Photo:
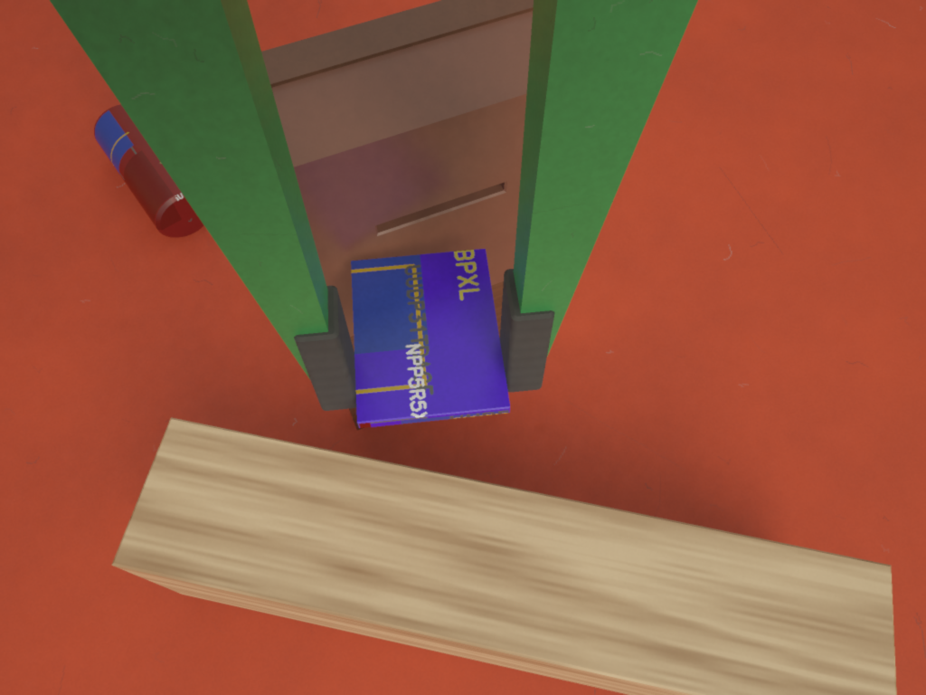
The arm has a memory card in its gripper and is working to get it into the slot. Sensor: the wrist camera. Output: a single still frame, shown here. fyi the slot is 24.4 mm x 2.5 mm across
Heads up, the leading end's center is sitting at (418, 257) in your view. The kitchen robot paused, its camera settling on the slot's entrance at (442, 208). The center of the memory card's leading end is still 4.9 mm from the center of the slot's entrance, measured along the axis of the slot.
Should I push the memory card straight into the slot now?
Not yet. Swing the memory card's back end 15° right and 9° farther from the camera, pivoting on its leading end. Move the memory card 7.6 mm right and 3.2 mm closer to the camera. Then guide it straight in.
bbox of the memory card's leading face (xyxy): [350, 247, 485, 267]
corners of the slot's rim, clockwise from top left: (377, 226), (505, 183), (504, 191), (378, 234)
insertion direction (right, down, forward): [-0.39, -0.83, 0.39]
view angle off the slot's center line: 56°
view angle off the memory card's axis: 52°
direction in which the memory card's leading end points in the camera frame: [-0.11, -0.86, 0.50]
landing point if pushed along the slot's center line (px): (408, 236)
